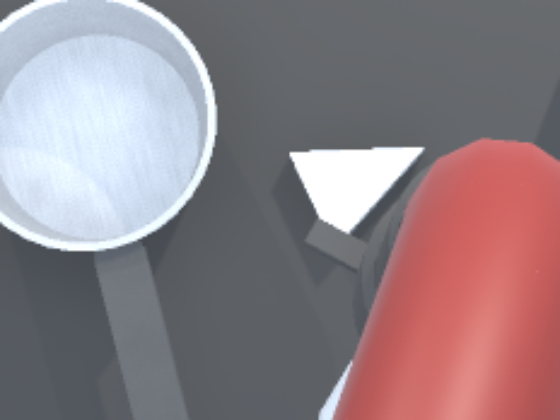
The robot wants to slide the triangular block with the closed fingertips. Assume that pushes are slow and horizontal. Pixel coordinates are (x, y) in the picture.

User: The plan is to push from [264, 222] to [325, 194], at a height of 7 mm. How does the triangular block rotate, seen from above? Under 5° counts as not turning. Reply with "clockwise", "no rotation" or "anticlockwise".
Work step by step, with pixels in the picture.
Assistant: In the picture, it goes mostly right.
The center of mass is at [349, 184].
The push's line passes through the center of mass.
Pushing right, through the center of mass, slides it with almost no turn.
Answer: no rotation
